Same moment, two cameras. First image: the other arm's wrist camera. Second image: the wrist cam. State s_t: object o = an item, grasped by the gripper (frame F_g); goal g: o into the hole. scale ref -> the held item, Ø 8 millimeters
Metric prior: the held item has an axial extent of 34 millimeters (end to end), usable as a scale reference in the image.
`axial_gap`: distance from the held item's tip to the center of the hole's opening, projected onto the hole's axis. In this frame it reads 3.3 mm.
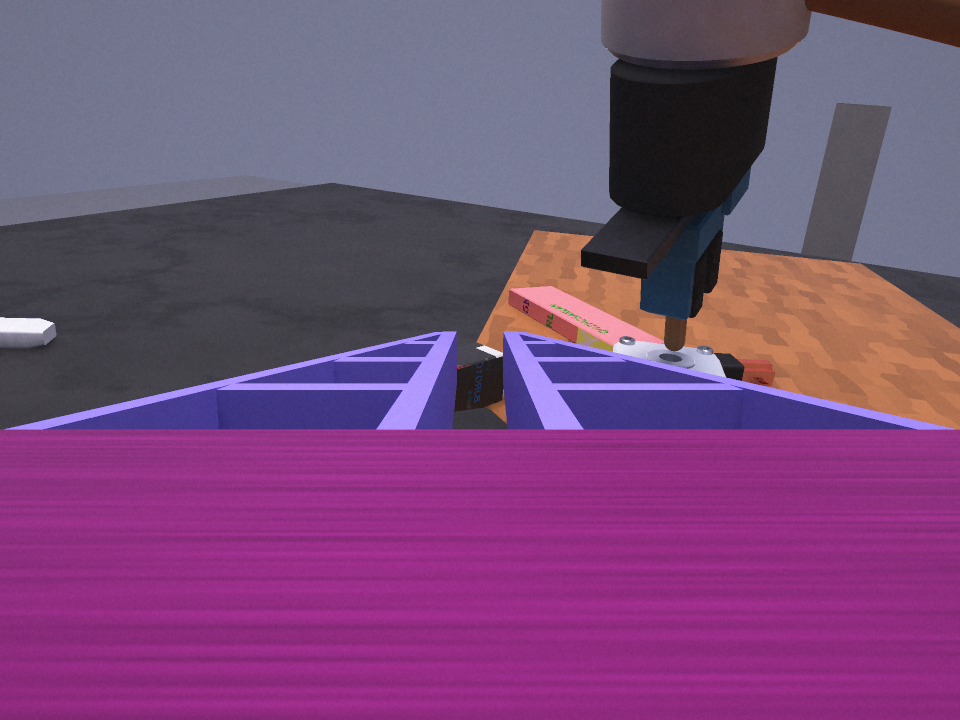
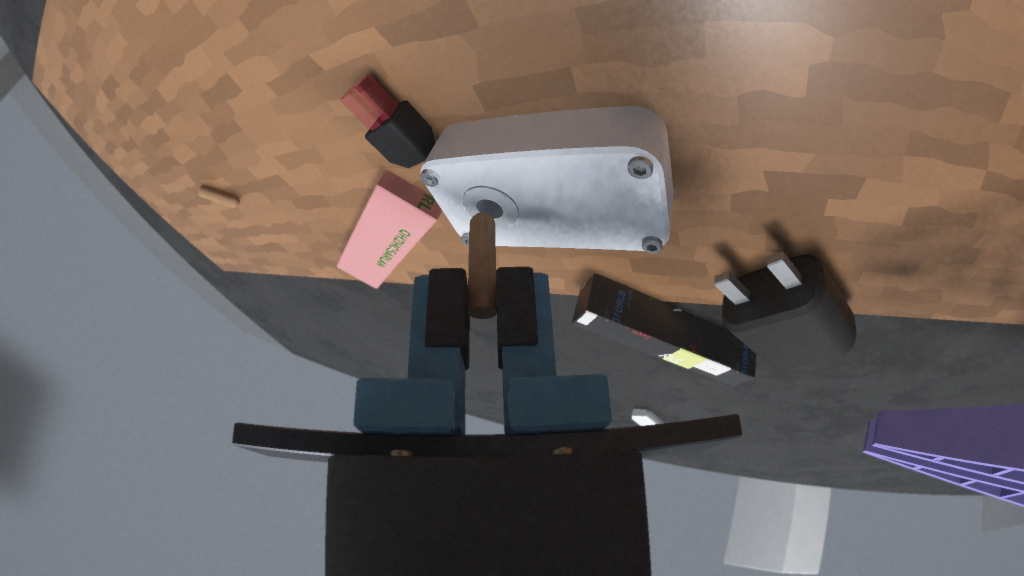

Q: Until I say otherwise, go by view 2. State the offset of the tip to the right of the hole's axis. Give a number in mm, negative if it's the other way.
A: -1.3

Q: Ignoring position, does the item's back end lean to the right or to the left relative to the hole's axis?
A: right

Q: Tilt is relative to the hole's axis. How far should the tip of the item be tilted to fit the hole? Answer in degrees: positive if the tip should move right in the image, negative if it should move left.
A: +18°

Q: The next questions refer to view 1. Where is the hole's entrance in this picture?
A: [670, 357]

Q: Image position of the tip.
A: [673, 349]

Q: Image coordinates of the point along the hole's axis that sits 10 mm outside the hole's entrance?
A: [674, 333]

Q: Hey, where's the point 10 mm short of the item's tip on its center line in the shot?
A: [675, 328]

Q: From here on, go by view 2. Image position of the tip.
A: [482, 215]

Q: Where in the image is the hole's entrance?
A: [489, 209]

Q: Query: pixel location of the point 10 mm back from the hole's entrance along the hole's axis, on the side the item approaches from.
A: [479, 233]

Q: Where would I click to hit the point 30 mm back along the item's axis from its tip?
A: [482, 301]

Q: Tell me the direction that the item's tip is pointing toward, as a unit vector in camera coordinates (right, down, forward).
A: [-0.03, -0.88, 0.48]

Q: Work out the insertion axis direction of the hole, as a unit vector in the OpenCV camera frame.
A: [0.29, -0.84, 0.46]

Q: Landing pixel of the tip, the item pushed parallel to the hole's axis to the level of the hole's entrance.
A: [485, 207]

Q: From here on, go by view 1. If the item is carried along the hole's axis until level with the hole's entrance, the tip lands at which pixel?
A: [672, 357]

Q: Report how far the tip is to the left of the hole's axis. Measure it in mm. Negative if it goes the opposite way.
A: -0.6

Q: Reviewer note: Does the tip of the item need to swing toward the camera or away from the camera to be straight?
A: The tip needs to swing 18° toward the camera.

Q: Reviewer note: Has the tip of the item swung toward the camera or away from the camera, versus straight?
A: The tip has swung 18° away from the camera.
